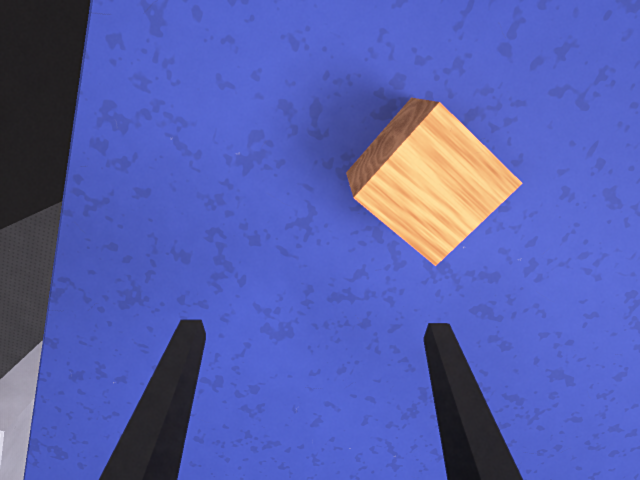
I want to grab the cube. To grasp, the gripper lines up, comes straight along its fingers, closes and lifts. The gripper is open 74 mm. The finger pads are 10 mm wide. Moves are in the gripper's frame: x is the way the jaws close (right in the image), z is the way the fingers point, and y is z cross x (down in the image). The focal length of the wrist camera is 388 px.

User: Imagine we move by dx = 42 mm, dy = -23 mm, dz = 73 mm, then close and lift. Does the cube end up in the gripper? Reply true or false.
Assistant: true

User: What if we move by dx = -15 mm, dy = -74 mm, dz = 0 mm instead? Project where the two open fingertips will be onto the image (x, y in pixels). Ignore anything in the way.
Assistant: [63, 112] and [423, 118]

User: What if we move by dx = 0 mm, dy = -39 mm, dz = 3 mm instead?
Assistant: [180, 232] and [452, 236]
